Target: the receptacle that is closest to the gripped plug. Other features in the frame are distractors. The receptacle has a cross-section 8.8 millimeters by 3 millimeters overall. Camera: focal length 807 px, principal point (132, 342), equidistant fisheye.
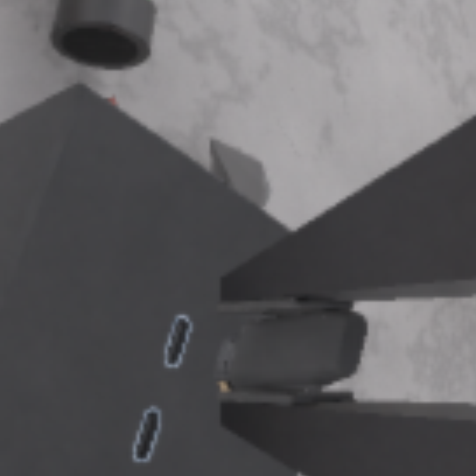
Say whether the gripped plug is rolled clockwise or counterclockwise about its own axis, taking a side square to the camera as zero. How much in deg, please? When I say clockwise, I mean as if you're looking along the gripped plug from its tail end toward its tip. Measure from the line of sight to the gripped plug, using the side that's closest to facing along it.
clockwise, 28°

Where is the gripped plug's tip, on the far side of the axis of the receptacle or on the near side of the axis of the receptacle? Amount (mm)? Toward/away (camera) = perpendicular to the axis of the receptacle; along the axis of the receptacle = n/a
far side, 2.3 mm

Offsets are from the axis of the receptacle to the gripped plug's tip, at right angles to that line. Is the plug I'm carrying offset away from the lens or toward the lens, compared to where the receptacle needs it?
It's offset away from the lens.

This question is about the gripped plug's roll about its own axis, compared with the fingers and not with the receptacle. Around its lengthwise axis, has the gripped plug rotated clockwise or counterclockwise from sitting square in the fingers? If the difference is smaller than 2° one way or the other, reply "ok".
clockwise

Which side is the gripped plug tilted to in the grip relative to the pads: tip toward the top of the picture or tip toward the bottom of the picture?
down

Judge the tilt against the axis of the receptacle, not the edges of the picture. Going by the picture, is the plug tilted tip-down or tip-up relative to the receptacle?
tip-down

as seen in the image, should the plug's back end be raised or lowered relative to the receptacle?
it should be lowered.

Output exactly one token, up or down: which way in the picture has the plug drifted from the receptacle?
down

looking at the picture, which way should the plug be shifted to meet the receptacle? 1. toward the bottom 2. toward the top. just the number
2

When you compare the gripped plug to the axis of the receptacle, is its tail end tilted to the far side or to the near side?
near side

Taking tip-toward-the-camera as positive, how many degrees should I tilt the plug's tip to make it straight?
10 degrees
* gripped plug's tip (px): (223, 358)
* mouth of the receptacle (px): (177, 341)
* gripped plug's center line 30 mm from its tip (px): (341, 345)
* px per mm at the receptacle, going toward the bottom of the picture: 5.8
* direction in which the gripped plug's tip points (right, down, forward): [-0.44, 0.07, 0.90]
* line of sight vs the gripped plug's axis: 33°
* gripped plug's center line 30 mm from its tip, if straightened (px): (367, 358)
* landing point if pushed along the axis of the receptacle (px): (187, 358)
